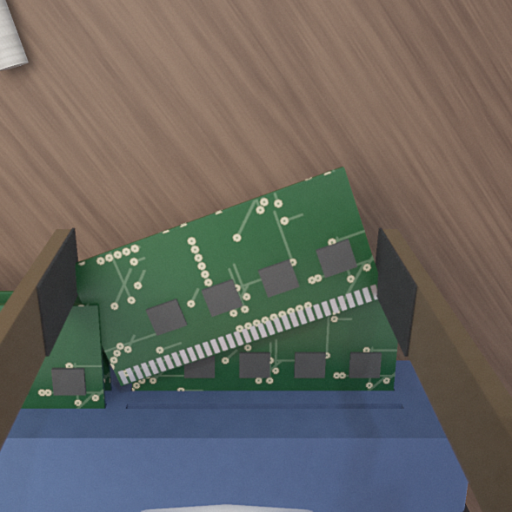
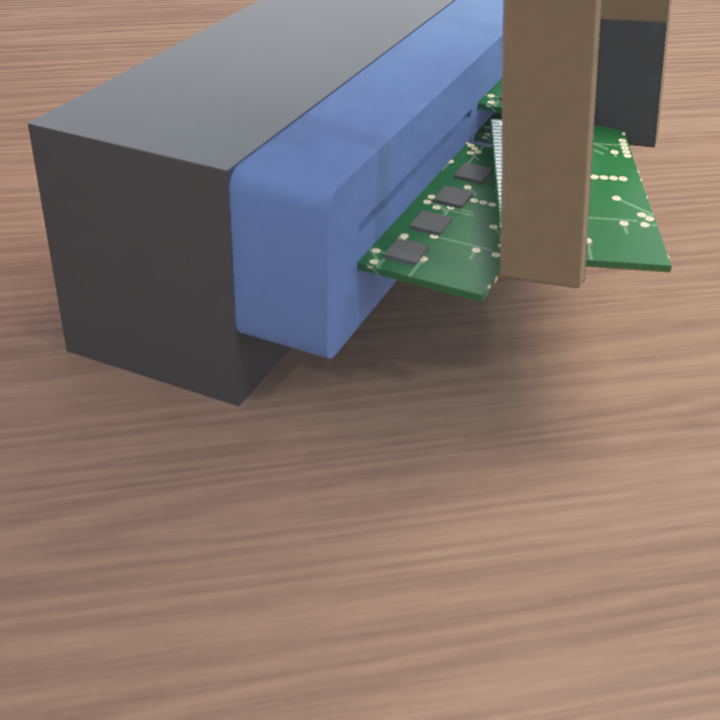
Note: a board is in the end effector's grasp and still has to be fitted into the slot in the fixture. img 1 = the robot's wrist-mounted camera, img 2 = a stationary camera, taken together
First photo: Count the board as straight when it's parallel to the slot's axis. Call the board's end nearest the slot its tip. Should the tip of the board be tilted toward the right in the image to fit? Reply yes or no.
no

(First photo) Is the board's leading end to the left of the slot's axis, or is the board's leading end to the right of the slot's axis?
left

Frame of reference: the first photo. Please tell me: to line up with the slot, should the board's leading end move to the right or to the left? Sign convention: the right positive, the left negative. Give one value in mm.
3.7

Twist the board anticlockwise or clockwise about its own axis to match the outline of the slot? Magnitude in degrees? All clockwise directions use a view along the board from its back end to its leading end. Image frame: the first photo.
0°

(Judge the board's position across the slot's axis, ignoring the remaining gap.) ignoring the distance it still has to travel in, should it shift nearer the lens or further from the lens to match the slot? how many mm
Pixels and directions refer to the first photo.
nearer the lens, 1.6 mm
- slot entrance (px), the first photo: (264, 406)
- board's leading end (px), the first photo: (250, 341)
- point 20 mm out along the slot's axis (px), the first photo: (266, 331)
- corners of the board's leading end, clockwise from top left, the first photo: (127, 381), (379, 296), (380, 299), (126, 385)
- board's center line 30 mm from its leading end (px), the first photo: (206, 229)
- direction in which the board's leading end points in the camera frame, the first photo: [0.35, 0.90, 0.27]
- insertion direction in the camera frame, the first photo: [0.00, 0.96, 0.30]
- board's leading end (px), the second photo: (495, 181)
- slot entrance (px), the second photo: (420, 164)
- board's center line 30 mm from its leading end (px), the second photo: (630, 190)
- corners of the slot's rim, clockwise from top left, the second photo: (470, 109), (469, 118), (359, 233), (359, 223)
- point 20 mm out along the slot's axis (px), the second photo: (506, 183)
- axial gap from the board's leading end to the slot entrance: 16.5 mm
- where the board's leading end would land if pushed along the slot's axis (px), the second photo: (426, 166)
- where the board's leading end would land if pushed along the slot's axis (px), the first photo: (249, 402)

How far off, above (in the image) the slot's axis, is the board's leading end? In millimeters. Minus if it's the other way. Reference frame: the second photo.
0.0

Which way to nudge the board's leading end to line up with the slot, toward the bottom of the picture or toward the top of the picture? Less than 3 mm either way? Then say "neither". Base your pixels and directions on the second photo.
neither

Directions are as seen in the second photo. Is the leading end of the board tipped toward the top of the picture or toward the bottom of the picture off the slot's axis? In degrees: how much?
down, 8°

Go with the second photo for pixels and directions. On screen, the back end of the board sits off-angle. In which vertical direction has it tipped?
Up
